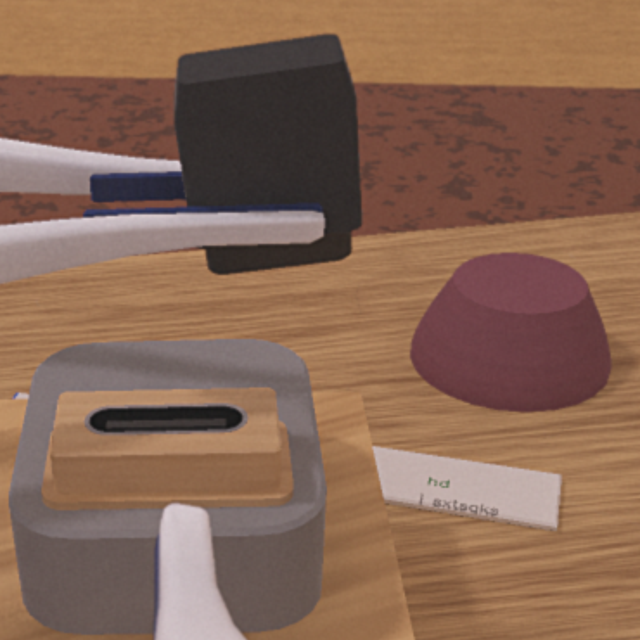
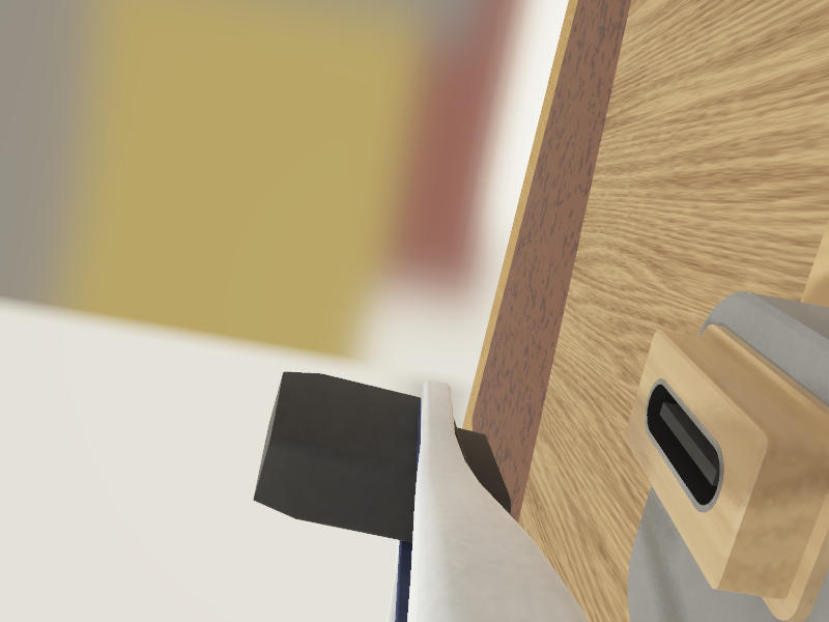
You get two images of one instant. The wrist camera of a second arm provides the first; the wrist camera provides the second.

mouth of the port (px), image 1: (165,419)
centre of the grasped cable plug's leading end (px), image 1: (279,258)
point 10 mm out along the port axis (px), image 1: (163,365)
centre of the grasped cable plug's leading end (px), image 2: (491,480)
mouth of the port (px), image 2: (679,438)
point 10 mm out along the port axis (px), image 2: (600,425)
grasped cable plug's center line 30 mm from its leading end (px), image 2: (300,437)
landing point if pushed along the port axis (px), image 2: (602,498)
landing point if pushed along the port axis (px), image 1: (277,351)

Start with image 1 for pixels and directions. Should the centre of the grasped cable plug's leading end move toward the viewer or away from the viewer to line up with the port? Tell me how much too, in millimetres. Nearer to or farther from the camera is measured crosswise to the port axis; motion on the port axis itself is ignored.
toward, 20 mm

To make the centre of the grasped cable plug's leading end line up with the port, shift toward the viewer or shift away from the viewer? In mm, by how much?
toward, 20 mm

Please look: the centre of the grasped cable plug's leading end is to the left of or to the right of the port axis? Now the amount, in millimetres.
right, 19 mm

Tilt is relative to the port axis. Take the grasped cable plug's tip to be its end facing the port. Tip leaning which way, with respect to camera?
Away from the camera.

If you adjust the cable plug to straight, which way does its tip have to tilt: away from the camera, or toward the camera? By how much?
Toward the camera, 7 degrees

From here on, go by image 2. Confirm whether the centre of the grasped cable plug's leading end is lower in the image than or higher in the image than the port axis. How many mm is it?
lower, 10 mm

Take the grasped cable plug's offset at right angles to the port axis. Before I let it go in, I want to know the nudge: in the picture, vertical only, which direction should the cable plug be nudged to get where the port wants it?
Up
